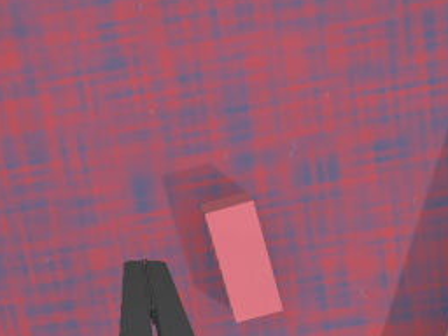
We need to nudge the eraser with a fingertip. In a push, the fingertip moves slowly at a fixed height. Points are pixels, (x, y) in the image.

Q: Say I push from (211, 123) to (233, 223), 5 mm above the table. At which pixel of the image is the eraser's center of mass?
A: (241, 257)

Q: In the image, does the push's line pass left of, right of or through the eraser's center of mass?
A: Through it

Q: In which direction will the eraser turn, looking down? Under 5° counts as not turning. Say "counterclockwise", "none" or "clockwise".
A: none
